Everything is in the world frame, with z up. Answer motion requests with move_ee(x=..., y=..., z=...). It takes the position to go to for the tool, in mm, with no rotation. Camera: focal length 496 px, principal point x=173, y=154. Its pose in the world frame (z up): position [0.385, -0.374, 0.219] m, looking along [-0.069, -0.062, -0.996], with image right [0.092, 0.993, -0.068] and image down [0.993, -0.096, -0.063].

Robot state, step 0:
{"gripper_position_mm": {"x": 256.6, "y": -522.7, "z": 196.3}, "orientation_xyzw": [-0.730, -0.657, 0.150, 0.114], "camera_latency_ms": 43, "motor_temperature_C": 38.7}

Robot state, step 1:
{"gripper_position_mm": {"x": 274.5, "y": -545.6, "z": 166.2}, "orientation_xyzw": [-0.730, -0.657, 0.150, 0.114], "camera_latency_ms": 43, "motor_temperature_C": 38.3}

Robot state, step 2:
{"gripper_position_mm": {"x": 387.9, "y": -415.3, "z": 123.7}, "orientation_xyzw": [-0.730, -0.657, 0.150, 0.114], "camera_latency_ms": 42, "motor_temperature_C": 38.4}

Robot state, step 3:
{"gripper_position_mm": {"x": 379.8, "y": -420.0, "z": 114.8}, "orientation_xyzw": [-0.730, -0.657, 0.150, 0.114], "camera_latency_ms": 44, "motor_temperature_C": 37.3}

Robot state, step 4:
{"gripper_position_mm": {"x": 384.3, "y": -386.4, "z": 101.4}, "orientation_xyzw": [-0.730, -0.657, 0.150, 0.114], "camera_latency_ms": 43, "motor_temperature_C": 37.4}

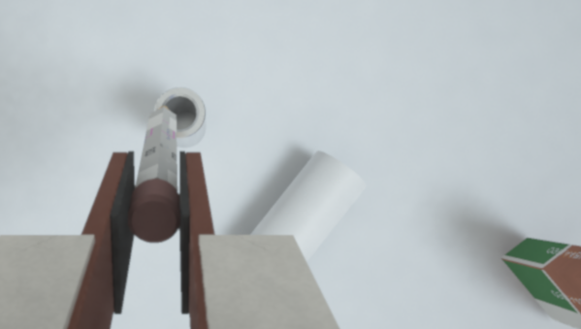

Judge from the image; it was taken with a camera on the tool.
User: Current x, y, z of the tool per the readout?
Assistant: {"x": 384.3, "y": -386.4, "z": 101.4}
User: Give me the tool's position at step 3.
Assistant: {"x": 379.8, "y": -420.0, "z": 114.8}
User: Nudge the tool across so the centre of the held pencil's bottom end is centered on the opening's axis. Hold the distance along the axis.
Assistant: move_ee(x=387.0, y=-380.4, z=101.4)
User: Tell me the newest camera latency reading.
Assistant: 43 ms
